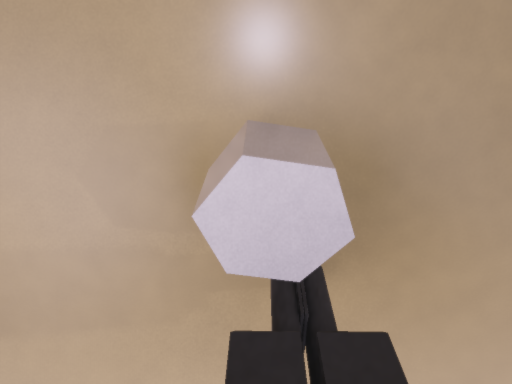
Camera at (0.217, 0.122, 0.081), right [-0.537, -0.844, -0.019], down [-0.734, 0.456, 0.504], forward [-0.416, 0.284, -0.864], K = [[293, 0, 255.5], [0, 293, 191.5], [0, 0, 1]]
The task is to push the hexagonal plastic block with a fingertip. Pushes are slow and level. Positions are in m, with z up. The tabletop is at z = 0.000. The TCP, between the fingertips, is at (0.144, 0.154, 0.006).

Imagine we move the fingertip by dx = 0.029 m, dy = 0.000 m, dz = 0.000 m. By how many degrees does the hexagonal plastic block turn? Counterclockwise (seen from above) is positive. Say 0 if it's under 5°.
-12
